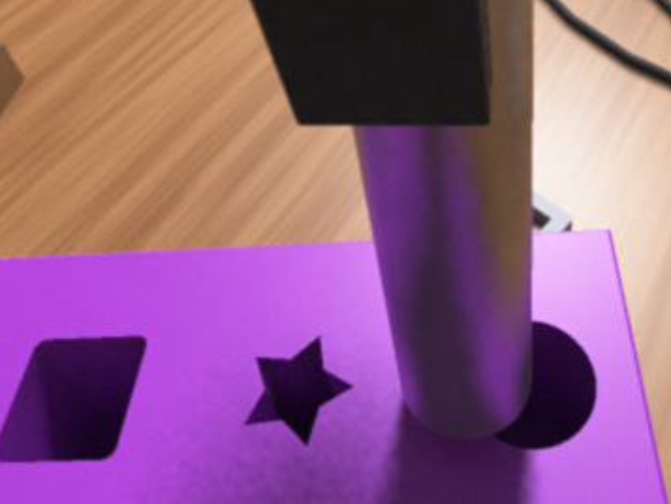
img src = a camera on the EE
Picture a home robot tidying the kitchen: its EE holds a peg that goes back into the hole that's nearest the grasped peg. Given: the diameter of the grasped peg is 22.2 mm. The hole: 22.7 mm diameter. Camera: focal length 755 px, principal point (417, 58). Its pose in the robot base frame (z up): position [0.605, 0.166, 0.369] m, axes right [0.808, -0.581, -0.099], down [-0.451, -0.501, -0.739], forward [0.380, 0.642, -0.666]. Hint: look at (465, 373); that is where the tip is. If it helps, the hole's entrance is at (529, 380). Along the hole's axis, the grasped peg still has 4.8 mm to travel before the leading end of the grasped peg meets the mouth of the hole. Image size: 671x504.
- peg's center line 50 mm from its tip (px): (446, 163)
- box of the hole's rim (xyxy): [464, 320, 597, 449]
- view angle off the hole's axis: 25°
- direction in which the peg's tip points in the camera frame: [0.09, 0.79, 0.60]
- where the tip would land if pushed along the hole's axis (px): (467, 386)
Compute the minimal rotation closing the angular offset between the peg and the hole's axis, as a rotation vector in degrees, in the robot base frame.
[4, -3, 0]
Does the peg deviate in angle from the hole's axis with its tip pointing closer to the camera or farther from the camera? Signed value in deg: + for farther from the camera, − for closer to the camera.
-5
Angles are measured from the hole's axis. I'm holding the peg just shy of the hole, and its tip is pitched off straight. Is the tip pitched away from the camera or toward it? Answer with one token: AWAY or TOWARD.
TOWARD
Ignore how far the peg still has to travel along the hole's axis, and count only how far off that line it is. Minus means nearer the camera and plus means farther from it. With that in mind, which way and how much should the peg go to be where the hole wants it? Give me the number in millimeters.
+0.7 mm
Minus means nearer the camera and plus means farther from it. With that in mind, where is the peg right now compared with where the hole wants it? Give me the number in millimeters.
-0.7 mm
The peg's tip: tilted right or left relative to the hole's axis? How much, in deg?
left, 1°
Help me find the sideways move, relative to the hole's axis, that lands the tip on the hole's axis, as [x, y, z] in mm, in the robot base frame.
[9.1, -5.9, 0.0]
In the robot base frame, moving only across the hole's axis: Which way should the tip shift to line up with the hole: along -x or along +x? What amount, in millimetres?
+x, 9.1 mm
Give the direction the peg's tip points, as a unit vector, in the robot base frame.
[-0.06, -0.06, -1.00]
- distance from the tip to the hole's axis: 10.9 mm
